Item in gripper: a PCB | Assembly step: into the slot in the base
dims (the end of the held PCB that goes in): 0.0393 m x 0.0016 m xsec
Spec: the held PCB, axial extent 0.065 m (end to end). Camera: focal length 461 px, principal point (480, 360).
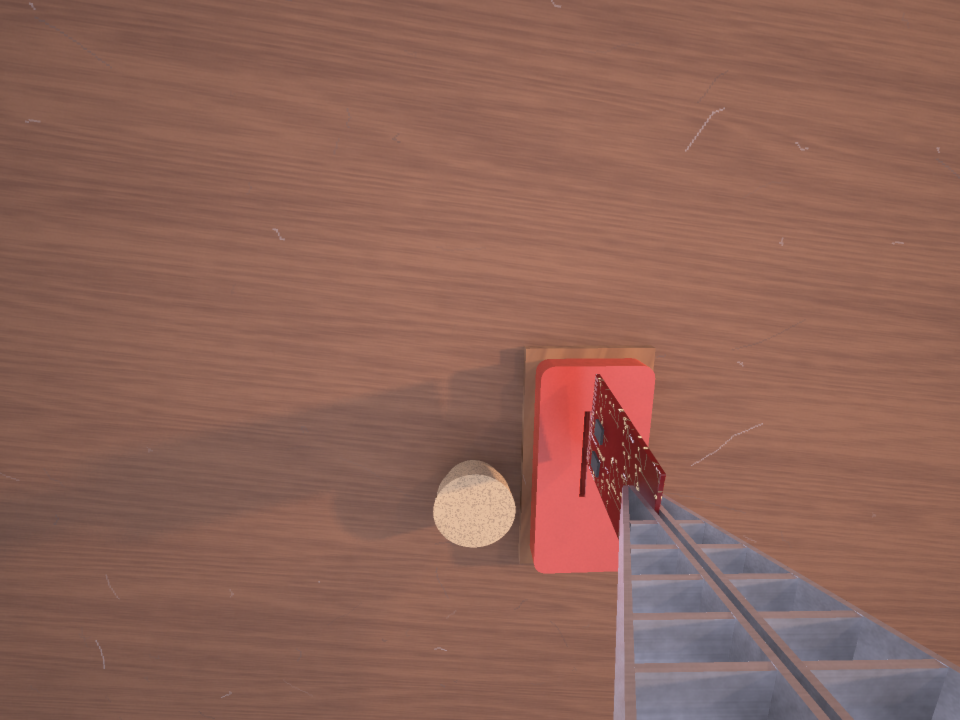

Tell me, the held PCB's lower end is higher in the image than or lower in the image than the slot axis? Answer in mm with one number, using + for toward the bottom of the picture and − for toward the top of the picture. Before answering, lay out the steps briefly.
Tip at (592, 418), slot at (584, 455)
Gap along the axis ≈ 9.2 mm
Pushed straight in, it lands at (586, 410)
Its miss has a component of 44.9 px toward the top of the picture
Scale that way ≈ 2.19 px/mm
Offset = 44.9 / 2.19 = 20.5 mm
Final answer: -20.5

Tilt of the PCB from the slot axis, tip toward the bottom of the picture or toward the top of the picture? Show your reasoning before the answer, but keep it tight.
Tip at (592, 418)
30 mm back along its center line: (614, 461)
If it were straight, that would be at (617, 452)
The difference has a component of 9.9 px toward the bottom of the picture
At about 2.72 px/mm, that's 9.9 / 2.72 = 3.6 mm
Its rear end leans asin(3.6 / 30) = 7° that way, so its tip points toward the top of the picture
Final answer: up

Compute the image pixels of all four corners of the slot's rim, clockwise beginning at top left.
(584, 411), (590, 411), (584, 497), (579, 497)

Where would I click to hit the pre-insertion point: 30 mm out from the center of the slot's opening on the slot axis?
(606, 492)

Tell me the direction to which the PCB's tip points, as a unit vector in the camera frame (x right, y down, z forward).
[-0.02, -0.37, 0.93]

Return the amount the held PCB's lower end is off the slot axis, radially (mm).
20.5

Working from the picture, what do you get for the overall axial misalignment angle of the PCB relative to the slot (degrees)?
7
